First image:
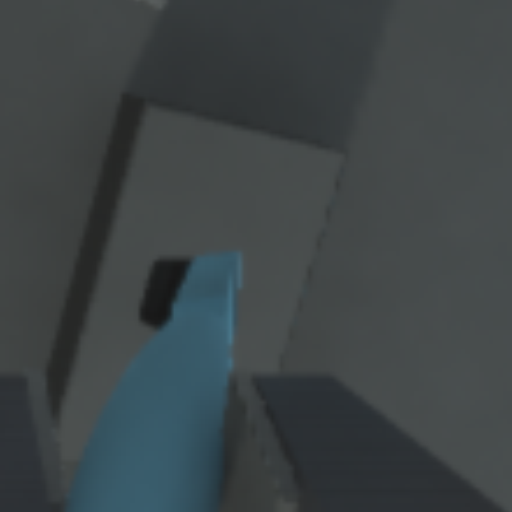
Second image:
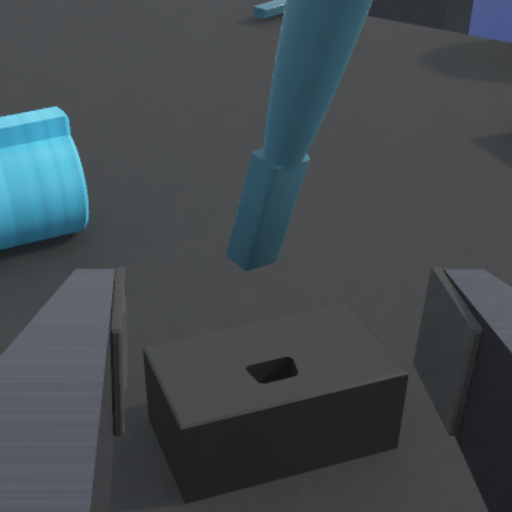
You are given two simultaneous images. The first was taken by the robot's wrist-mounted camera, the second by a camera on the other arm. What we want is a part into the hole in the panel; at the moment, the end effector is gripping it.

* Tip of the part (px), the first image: x=214, y=289
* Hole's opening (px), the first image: x=169, y=294
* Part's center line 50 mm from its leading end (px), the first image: x=159, y=456
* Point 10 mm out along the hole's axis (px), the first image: x=185, y=311
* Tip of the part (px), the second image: x=253, y=257
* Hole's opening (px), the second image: x=273, y=370
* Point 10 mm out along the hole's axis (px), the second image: x=275, y=323
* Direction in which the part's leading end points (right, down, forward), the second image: [-0.13, 0.68, 0.72]
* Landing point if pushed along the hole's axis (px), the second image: x=251, y=380
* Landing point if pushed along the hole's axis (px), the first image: x=170, y=253

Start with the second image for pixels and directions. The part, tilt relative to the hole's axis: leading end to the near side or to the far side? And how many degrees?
Far side, 9.9°

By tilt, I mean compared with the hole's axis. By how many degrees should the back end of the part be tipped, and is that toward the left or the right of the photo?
12.0°, toward the left.

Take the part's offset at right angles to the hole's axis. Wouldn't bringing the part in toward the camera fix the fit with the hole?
No

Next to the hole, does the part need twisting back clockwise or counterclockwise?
clockwise

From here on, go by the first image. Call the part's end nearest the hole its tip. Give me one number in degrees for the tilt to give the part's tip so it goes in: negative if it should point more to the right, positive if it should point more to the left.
+15.0°

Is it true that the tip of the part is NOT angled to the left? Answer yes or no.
yes
